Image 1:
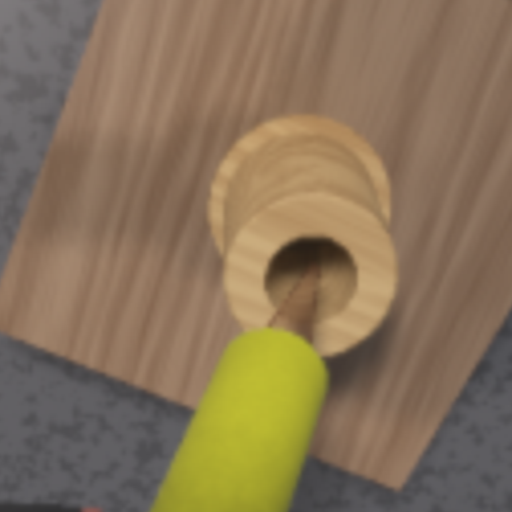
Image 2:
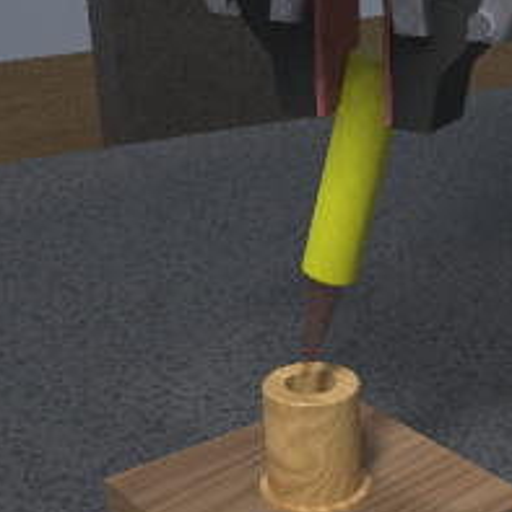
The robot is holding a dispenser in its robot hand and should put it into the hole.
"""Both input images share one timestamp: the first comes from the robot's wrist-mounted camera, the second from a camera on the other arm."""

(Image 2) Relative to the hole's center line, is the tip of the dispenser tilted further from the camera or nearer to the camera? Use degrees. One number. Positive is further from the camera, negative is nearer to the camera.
+3
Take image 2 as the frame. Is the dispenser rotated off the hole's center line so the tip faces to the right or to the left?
left
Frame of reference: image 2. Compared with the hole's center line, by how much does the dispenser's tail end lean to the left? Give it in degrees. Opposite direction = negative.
-14
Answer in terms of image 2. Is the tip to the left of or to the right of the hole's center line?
left
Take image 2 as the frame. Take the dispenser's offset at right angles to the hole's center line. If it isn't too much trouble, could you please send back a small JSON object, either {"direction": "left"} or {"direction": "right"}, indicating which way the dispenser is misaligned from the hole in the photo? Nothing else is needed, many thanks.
{"direction": "left"}
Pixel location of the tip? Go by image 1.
(314, 269)
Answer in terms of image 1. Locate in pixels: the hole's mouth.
(310, 280)
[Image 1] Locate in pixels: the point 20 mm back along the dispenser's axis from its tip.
(283, 349)
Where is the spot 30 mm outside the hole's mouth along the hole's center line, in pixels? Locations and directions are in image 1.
(328, 388)
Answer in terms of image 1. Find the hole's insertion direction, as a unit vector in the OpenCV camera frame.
[0.02, -0.55, 0.83]
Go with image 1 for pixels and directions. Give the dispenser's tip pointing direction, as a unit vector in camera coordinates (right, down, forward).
[0.25, -0.60, 0.76]
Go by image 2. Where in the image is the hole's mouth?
(310, 382)
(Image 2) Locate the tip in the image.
(304, 377)
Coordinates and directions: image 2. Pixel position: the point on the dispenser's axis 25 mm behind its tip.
(328, 276)
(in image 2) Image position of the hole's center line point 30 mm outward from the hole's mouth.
(305, 257)
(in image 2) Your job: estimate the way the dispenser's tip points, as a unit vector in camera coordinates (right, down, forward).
[-0.23, 0.84, 0.50]
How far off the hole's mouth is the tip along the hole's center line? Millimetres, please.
2.3 mm
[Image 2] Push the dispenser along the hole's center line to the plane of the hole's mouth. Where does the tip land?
(305, 386)
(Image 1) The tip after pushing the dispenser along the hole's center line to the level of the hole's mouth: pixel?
(313, 262)
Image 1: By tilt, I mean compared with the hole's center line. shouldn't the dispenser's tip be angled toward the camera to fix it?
no
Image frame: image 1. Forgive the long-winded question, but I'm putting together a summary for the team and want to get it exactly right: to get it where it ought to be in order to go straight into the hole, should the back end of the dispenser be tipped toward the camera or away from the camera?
Toward
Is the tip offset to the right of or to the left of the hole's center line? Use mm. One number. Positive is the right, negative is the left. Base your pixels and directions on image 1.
+0.7
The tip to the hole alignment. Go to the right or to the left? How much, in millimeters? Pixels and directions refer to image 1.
0.7 mm left
